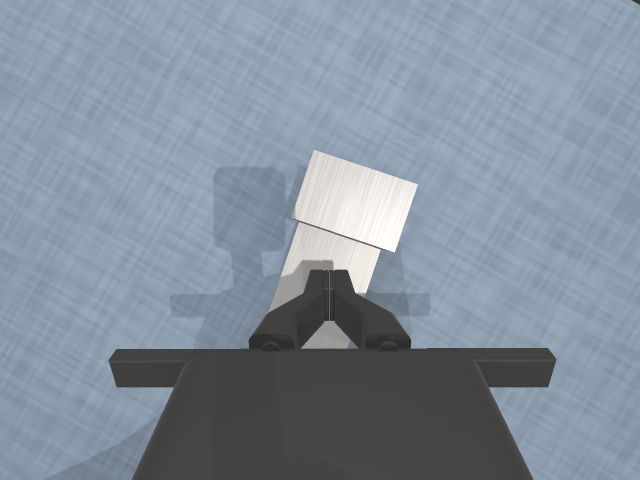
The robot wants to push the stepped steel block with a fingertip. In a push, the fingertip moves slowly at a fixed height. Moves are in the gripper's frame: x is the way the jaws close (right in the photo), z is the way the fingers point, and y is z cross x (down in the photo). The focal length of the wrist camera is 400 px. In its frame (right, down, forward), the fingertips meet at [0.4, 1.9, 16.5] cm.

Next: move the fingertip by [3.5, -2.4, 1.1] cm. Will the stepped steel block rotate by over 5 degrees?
Yes

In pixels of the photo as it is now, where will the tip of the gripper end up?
[412, 219]

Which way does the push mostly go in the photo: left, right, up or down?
right

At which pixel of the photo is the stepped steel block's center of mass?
[338, 239]

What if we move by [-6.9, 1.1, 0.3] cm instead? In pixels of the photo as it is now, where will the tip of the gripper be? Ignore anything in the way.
[171, 303]

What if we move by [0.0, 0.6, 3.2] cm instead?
[328, 261]
